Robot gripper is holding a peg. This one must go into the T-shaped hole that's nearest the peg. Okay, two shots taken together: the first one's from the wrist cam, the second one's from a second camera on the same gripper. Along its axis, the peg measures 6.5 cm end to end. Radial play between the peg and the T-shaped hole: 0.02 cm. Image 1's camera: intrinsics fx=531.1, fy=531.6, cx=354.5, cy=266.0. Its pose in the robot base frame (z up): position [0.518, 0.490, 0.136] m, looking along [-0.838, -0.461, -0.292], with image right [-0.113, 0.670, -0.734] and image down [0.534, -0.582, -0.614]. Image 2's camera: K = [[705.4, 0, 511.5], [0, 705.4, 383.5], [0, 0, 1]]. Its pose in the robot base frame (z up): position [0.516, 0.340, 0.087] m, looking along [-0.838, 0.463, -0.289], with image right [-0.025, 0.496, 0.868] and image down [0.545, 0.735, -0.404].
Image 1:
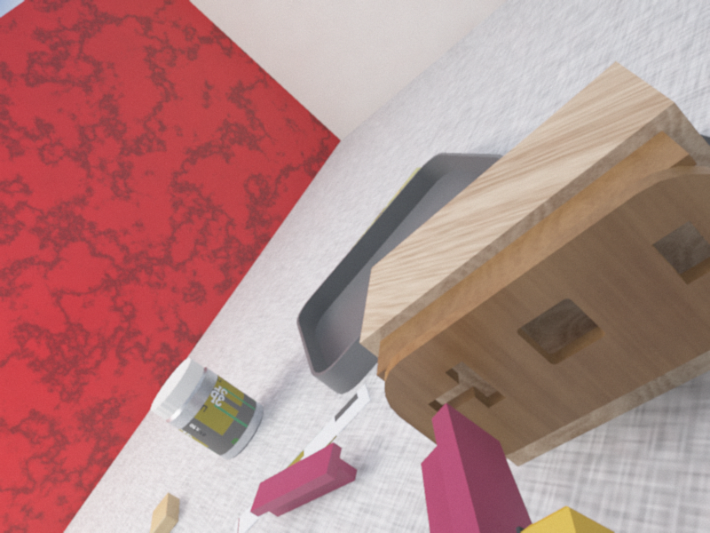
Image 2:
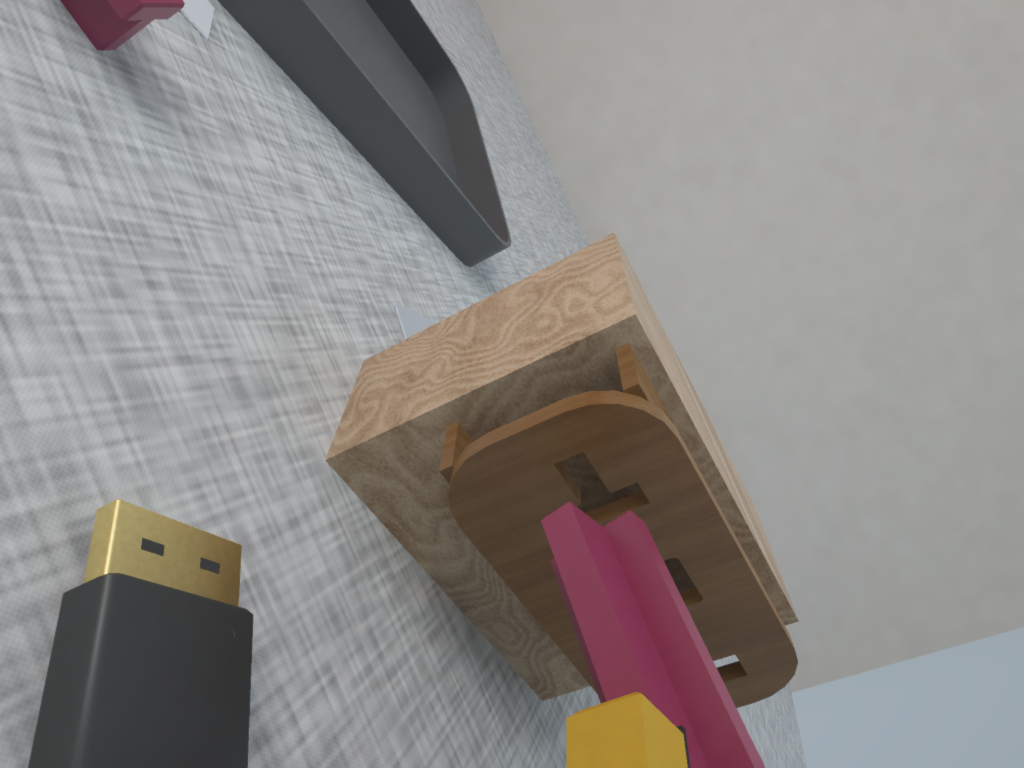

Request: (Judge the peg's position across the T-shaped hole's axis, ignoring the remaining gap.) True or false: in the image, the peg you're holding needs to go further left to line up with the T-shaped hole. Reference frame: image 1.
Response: False
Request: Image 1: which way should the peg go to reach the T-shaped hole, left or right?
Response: right
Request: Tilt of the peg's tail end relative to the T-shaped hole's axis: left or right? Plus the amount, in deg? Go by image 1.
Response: 6° right
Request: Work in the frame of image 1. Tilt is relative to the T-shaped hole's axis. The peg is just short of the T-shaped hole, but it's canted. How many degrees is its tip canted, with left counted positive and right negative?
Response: +6°
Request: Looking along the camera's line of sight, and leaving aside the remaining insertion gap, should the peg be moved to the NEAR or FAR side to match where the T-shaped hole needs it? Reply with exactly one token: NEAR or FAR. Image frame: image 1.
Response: NEAR
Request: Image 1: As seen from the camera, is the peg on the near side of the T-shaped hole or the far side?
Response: far
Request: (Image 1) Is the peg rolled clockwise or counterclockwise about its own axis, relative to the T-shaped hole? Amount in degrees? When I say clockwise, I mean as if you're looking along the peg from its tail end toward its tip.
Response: 7° counterclockwise
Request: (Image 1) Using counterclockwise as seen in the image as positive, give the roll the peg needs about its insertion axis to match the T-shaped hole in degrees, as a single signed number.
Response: -7
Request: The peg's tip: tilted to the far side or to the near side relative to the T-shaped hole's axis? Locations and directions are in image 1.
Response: Far side
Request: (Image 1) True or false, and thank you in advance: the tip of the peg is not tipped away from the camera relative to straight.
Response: False
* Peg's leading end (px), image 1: (450, 444)
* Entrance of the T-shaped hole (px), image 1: (459, 395)
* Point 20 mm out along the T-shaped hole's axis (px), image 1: (463, 458)
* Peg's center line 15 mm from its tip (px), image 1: (459, 483)
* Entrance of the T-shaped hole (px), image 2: (589, 489)
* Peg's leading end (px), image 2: (580, 527)
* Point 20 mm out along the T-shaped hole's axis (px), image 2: (597, 570)
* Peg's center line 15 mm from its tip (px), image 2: (611, 605)
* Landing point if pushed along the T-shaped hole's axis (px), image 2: (576, 475)
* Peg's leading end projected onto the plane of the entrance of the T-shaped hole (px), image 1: (448, 404)
